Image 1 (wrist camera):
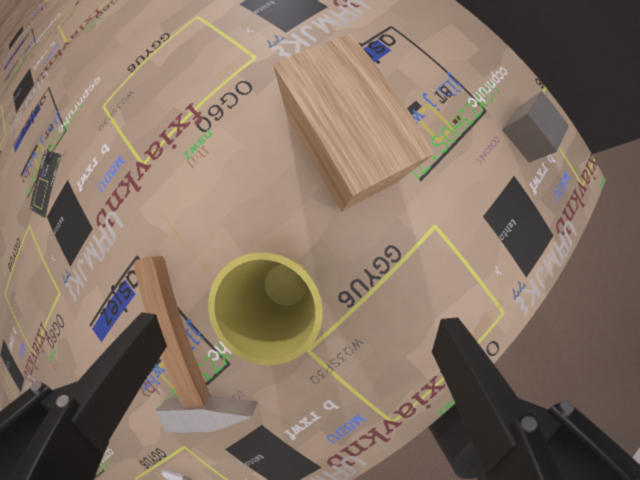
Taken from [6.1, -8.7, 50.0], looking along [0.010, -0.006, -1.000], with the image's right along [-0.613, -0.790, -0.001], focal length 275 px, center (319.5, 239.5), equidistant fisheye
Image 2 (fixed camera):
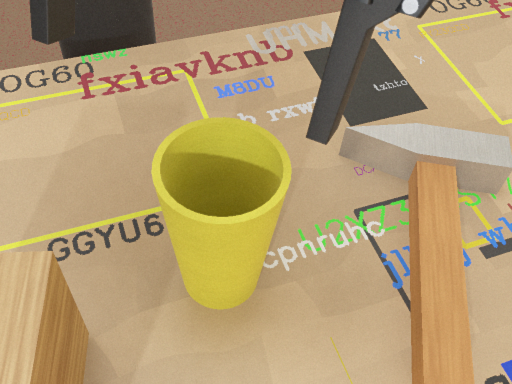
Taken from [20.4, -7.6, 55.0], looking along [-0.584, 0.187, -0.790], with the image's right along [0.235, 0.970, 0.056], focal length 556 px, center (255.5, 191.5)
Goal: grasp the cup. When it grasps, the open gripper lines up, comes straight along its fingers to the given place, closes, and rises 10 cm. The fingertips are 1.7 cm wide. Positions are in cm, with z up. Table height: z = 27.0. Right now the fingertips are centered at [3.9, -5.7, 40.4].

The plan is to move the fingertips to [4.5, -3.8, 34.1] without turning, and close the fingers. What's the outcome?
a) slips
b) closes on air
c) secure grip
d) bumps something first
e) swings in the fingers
c
